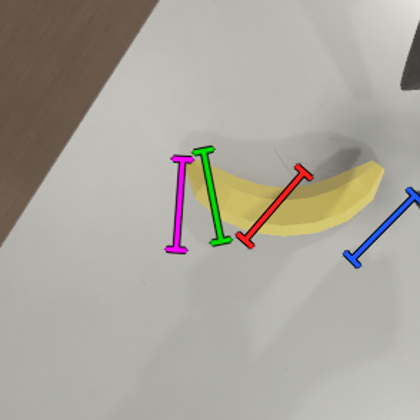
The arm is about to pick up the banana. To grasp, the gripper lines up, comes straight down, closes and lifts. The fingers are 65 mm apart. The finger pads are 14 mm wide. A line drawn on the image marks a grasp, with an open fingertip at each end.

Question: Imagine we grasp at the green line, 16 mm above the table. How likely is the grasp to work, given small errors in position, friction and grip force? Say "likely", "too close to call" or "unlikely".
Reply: unlikely
